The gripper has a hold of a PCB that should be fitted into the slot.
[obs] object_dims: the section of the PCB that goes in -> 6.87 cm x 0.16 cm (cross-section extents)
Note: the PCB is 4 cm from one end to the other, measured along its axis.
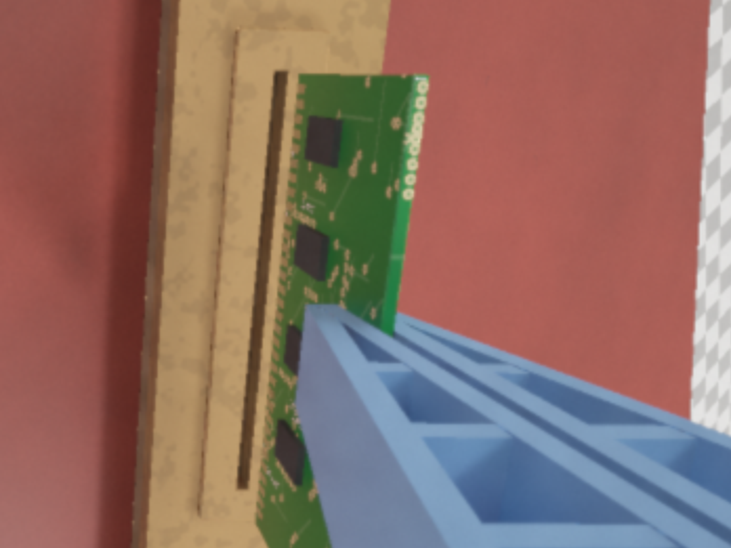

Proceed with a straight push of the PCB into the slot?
Yes. It's lined up and straight, so slide it straight in.
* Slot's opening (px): (260,294)
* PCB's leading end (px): (280,314)
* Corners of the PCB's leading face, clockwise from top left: (297,83), (308,84), (265,514), (255,514)
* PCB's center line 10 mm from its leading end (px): (299,332)
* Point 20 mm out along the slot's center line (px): (295,327)
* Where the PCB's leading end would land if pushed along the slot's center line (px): (260,295)
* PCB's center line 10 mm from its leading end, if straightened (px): (299,332)
